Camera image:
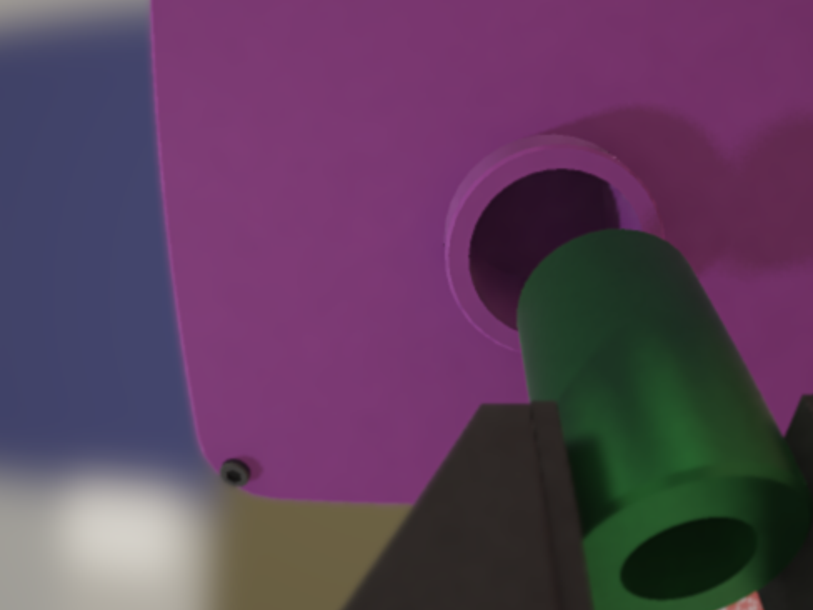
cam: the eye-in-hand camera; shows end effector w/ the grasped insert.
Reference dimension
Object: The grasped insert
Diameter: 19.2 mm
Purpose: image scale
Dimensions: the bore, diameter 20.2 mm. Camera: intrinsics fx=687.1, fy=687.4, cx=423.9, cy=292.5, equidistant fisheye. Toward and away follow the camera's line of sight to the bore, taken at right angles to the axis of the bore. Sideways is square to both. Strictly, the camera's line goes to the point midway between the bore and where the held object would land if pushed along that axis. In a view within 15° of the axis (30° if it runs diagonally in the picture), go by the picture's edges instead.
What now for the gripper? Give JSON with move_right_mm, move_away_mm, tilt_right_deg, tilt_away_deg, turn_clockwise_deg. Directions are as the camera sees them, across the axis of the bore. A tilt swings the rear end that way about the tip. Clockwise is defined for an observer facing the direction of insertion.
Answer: {"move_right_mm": -2.0, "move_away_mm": -4.6, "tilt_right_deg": 6, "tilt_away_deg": -9, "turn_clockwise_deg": 0}

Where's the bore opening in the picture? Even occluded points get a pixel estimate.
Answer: (558, 257)

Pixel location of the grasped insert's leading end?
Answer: (609, 312)

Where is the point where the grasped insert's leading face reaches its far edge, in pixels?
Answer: (642, 372)

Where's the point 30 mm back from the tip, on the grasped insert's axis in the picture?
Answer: (687, 553)

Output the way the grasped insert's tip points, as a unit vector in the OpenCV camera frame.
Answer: [0.02, -0.54, 0.84]

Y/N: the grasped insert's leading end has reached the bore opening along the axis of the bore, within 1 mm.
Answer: no

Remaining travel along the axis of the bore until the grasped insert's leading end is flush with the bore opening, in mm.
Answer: 8.9 mm

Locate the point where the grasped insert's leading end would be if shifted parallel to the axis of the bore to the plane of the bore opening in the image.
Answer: (591, 281)
